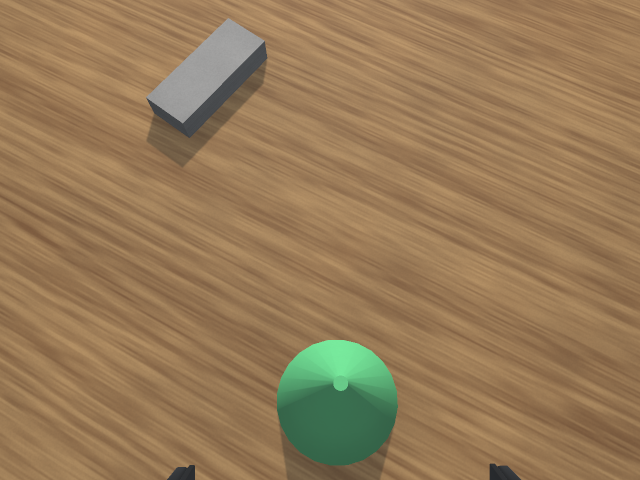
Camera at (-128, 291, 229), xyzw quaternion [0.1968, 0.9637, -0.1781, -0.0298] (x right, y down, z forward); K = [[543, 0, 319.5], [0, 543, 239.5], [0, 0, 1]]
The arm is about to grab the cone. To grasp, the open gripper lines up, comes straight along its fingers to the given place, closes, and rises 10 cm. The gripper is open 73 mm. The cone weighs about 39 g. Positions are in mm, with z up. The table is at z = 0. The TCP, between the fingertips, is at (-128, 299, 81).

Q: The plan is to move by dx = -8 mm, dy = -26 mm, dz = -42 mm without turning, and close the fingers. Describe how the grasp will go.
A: It's held firmly, and lifts cleanly.
